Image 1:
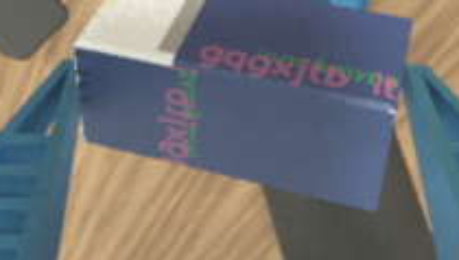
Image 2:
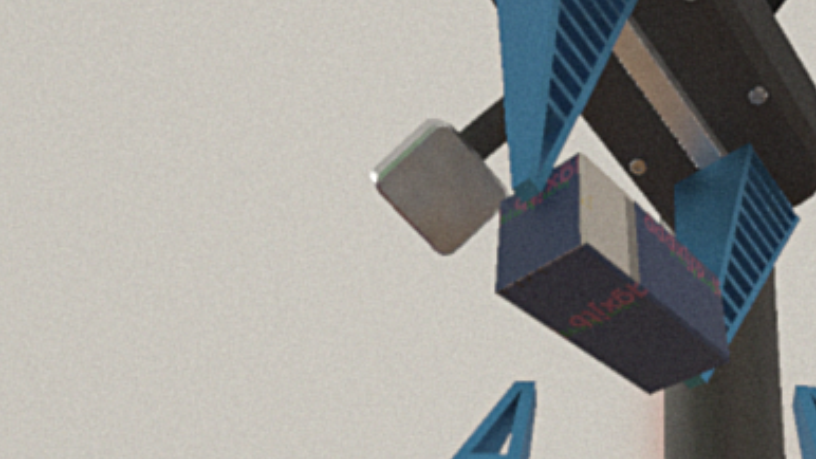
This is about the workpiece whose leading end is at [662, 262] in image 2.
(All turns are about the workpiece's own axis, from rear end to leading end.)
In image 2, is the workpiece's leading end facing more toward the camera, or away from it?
toward
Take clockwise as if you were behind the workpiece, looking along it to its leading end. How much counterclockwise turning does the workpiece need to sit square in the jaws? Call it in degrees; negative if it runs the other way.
+17
